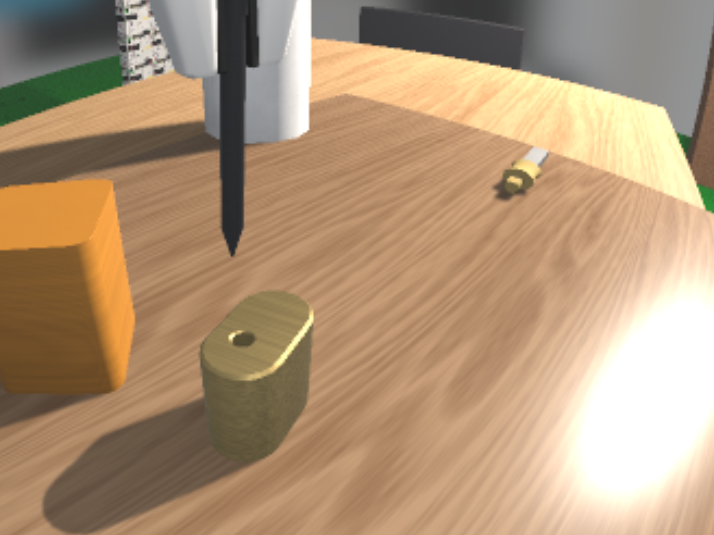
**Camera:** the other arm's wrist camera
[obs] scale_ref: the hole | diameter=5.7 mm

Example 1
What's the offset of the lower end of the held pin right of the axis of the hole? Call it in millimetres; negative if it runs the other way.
-1.6
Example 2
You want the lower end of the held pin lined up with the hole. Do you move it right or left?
right
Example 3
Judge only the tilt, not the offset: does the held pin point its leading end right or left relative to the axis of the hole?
left
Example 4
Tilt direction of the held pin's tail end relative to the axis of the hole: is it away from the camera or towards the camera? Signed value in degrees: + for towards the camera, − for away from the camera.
0
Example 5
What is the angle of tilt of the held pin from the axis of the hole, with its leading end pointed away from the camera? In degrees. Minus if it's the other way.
0
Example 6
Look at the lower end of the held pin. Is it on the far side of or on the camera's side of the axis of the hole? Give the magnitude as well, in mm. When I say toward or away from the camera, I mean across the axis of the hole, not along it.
camera's side, 3.9 mm
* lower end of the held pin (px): (232, 256)
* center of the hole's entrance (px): (242, 338)
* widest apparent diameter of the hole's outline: 22 px
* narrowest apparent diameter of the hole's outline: 14 px
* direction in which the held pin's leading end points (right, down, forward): [-0.01, 0.86, 0.52]
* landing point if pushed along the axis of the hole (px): (236, 348)
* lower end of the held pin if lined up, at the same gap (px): (239, 246)
